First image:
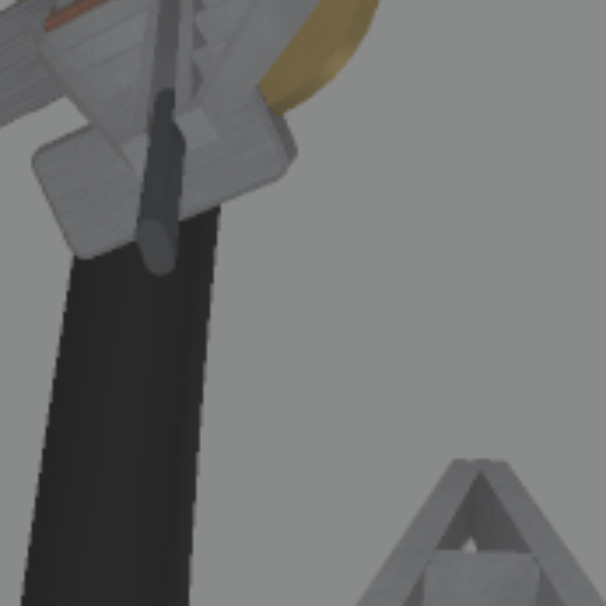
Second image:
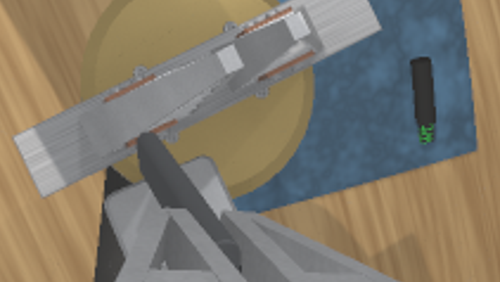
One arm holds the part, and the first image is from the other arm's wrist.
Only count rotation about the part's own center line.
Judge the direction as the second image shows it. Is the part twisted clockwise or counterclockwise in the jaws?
Counterclockwise
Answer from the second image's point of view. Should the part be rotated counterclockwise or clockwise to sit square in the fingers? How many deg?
13° clockwise
